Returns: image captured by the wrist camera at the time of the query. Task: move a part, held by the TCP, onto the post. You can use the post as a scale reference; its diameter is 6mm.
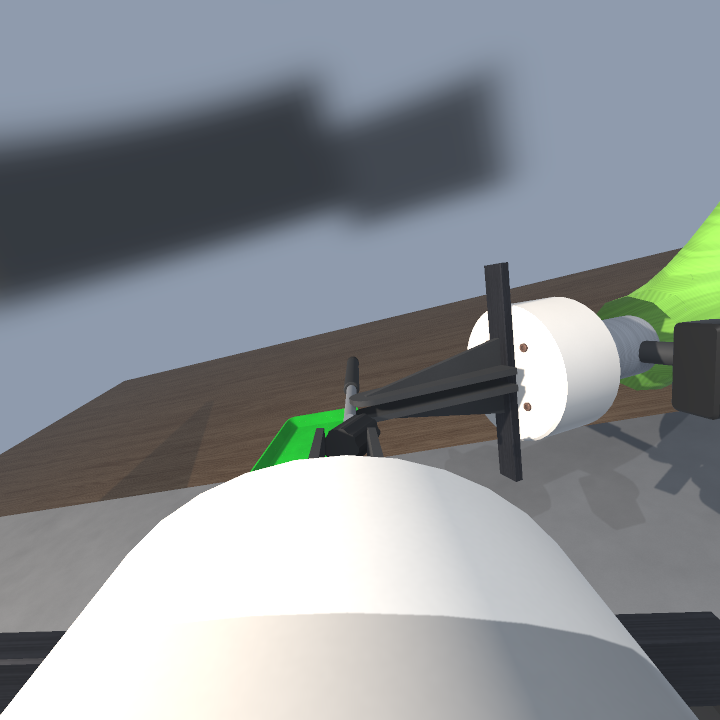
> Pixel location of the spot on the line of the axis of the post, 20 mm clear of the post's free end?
[349, 434]
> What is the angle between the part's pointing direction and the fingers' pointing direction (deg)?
27
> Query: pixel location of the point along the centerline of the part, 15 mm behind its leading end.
[348, 442]
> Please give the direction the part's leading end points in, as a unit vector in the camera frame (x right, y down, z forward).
[0.42, -0.15, 0.90]
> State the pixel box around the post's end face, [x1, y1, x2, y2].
[343, 414, 356, 426]
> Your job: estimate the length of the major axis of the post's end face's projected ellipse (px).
13
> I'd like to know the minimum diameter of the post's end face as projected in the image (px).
12
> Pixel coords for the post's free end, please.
[349, 420]
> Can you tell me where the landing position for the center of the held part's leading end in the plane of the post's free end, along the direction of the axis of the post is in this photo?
[363, 420]
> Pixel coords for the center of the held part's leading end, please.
[363, 430]
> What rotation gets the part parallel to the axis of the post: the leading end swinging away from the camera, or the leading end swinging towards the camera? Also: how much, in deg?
0°
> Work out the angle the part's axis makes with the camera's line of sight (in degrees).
31
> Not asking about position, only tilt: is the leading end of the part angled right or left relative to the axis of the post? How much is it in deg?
25° right
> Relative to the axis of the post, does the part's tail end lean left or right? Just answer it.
left
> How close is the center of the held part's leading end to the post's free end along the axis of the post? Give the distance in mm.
14.1 mm
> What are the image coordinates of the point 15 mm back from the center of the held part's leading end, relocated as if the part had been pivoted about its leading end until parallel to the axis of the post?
[364, 443]
